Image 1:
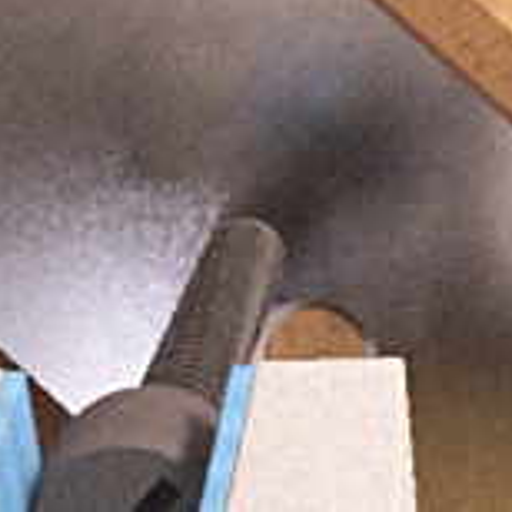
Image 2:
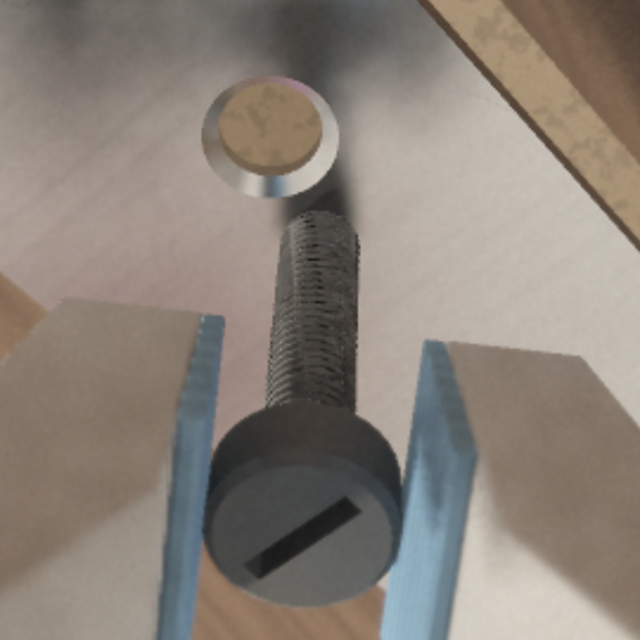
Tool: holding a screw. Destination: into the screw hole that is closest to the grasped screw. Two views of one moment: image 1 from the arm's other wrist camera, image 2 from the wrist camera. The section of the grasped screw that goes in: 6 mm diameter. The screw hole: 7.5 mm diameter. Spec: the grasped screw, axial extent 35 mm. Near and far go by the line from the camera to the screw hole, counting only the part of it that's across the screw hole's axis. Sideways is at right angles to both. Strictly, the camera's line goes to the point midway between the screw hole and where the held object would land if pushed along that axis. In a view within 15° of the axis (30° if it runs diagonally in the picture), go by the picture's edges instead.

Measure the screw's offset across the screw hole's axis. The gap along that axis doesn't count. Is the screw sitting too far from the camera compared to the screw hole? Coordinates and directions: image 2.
Yes

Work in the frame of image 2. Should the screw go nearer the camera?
Yes

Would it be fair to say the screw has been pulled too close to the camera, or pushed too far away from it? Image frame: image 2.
pushed

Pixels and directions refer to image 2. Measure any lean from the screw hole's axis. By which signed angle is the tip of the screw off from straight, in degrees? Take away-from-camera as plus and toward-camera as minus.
+5°

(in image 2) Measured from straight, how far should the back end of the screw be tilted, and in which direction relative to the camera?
5°, away from the camera

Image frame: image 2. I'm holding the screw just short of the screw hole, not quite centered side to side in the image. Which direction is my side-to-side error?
Rightward.

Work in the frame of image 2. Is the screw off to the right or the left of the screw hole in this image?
The right

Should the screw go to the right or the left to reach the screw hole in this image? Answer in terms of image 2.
The left

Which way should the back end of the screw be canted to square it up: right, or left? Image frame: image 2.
It should be canted right.
